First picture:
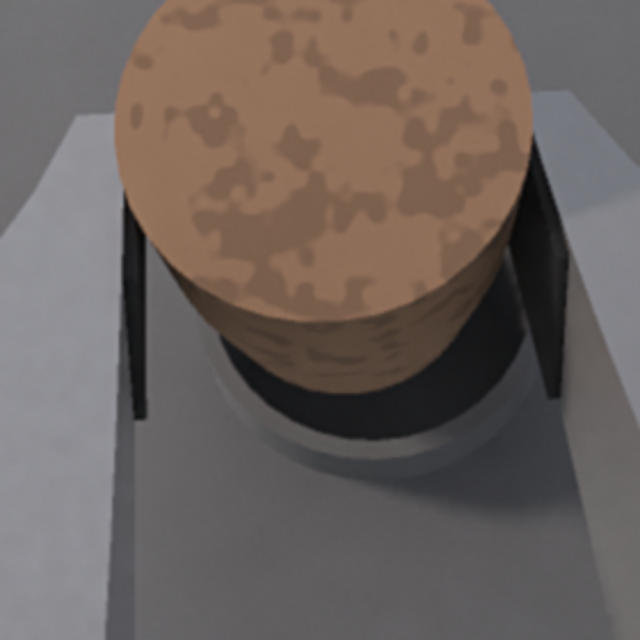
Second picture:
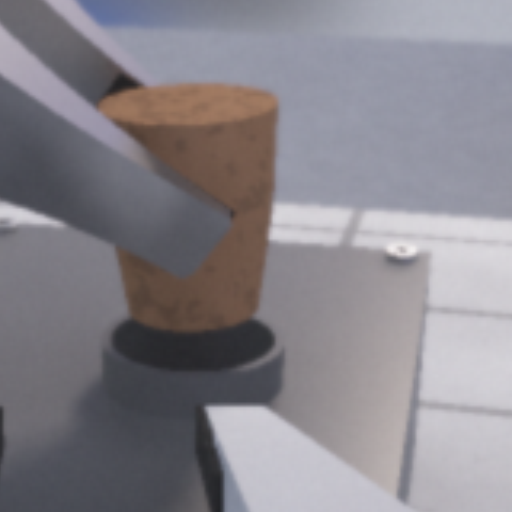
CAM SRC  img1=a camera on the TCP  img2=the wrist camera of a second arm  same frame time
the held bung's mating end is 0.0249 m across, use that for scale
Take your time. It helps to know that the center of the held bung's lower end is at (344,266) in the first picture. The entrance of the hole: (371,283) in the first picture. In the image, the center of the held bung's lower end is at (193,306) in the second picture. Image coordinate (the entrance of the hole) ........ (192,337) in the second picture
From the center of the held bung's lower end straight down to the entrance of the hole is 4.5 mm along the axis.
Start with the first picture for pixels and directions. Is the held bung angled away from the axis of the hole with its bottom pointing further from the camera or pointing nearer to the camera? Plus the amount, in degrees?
Further, 2°

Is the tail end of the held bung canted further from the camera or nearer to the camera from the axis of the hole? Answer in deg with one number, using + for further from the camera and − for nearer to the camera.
-2

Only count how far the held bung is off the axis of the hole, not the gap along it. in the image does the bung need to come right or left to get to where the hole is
right

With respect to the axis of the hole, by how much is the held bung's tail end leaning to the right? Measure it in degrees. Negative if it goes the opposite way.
0
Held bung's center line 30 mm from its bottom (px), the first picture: (322,129)
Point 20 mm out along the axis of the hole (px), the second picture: (194,214)
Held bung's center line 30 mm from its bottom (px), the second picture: (187,114)
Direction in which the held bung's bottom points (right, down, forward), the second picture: [0.05, 0.92, 0.40]
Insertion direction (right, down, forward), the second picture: [0.01, 0.92, 0.40]
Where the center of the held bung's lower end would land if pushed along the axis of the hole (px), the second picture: (193,333)
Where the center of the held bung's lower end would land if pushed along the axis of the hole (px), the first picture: (347,284)
